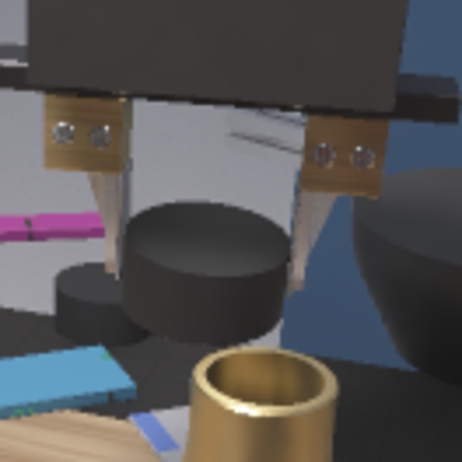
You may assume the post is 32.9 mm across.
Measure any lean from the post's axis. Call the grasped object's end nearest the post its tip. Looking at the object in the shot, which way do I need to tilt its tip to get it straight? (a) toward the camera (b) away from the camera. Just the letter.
a

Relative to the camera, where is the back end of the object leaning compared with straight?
Toward the camera

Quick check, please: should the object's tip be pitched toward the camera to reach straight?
Yes

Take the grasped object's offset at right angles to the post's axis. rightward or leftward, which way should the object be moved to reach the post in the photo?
rightward

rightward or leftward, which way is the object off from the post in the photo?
leftward

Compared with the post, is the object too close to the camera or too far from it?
Too far

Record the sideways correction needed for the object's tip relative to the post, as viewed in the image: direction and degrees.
Right, 2.6°

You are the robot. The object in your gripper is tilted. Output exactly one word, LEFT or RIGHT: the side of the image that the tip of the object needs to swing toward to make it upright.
RIGHT

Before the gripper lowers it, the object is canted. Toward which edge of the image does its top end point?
Right
